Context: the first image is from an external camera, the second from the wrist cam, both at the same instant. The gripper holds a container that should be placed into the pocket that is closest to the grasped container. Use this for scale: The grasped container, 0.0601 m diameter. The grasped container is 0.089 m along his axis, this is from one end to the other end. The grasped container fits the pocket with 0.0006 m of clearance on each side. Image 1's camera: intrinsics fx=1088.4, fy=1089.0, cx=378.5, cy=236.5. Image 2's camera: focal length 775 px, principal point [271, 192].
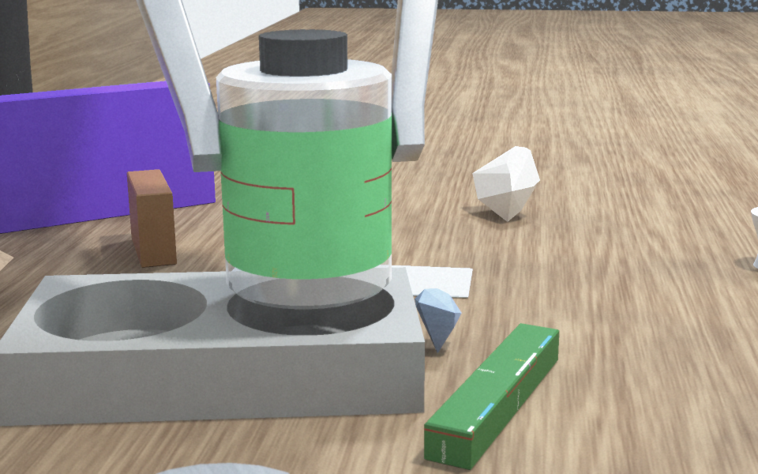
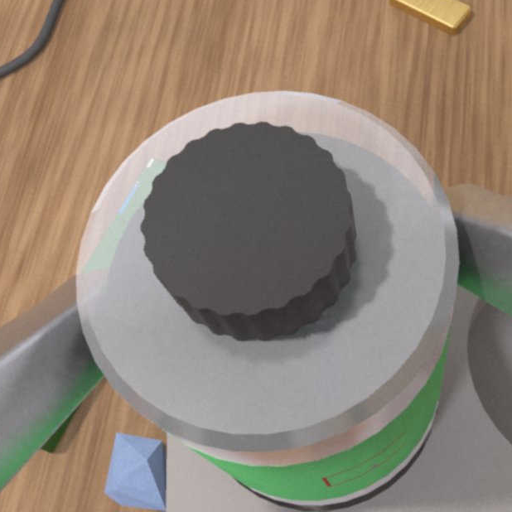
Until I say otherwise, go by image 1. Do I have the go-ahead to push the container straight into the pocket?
Yes. It's lined up and straight, so slide it straight in.

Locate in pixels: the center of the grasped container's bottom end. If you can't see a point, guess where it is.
[309, 281]

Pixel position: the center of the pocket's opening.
[311, 303]

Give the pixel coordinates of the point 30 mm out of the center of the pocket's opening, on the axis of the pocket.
[309, 224]

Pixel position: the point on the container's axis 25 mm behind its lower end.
[307, 215]

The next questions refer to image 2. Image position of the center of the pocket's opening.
[314, 380]

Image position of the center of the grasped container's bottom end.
[312, 372]

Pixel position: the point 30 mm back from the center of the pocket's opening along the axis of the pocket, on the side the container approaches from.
[300, 346]

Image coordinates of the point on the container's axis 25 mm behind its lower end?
[300, 342]

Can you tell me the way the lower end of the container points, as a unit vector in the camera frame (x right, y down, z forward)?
[0.15, 0.45, 0.88]

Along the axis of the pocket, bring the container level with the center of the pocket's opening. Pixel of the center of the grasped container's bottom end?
[316, 380]

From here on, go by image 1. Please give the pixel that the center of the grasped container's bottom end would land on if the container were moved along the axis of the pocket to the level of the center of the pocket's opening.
[310, 303]
